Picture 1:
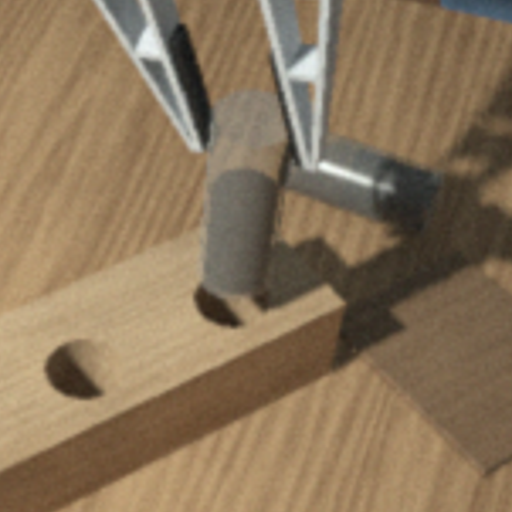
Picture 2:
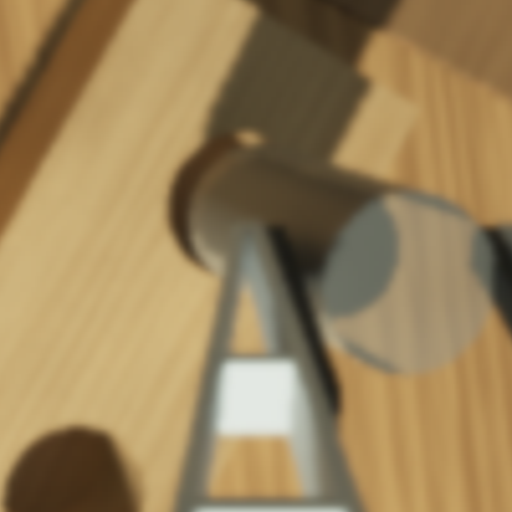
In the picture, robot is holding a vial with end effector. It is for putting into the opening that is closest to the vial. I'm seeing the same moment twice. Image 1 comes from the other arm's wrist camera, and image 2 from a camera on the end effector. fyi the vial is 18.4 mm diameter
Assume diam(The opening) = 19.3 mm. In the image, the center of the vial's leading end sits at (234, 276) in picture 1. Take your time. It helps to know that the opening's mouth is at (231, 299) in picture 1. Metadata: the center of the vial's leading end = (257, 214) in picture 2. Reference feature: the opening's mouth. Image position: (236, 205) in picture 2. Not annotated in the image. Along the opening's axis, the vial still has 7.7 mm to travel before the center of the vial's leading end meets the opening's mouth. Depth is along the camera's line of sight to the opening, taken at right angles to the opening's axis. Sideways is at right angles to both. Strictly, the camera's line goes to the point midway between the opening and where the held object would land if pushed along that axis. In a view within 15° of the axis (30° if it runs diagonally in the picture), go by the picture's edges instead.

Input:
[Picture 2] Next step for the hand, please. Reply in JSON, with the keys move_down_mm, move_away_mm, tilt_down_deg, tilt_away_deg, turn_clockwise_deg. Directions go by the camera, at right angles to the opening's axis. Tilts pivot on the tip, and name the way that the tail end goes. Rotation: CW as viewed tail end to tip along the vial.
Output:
{"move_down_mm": 0.0, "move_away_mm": 0.0, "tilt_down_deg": 0, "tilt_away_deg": 0, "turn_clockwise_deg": 0}
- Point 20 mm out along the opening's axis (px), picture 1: (239, 236)
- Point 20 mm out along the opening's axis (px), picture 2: (292, 231)
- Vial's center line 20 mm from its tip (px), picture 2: (317, 241)
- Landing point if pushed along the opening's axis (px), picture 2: (236, 205)
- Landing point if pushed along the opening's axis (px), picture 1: (231, 299)
